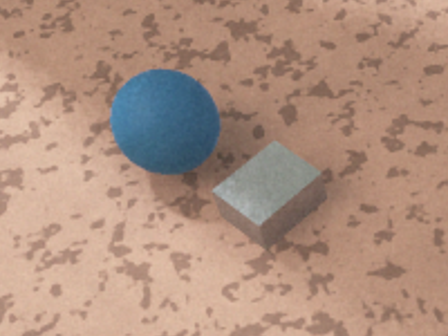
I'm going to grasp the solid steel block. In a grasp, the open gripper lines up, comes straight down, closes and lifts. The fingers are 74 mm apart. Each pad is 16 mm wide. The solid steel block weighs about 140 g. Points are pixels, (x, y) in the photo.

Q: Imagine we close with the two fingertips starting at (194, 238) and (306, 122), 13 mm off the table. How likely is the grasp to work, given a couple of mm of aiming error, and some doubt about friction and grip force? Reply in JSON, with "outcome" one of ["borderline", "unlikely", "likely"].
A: {"outcome": "likely"}
